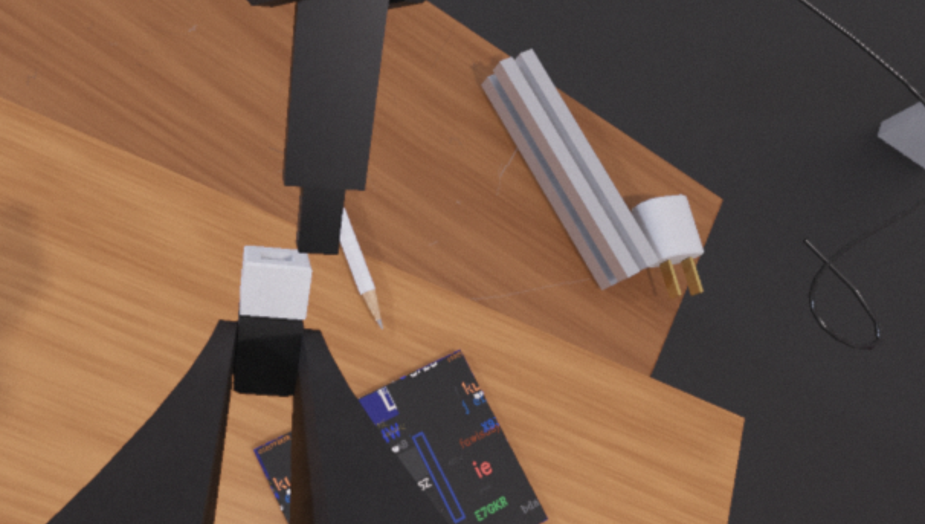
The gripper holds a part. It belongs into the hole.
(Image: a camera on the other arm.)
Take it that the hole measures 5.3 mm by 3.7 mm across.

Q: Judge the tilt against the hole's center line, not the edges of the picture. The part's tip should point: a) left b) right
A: a
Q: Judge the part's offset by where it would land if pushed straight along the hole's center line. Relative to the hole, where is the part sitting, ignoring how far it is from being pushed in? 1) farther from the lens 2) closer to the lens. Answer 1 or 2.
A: 2
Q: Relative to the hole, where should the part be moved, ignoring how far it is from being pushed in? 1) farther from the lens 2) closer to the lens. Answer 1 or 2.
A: 1
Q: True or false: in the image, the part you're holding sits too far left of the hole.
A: False
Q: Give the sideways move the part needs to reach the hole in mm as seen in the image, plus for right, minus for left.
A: -5 mm
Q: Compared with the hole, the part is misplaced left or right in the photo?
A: Right
